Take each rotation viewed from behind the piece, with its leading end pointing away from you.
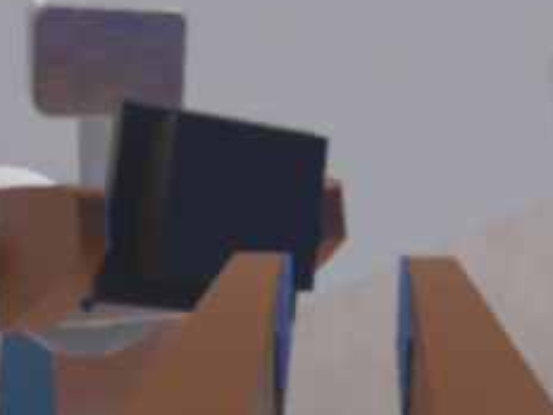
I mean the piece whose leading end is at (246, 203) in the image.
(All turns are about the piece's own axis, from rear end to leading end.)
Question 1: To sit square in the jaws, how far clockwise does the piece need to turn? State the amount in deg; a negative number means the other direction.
11
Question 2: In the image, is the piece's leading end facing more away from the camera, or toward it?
Toward
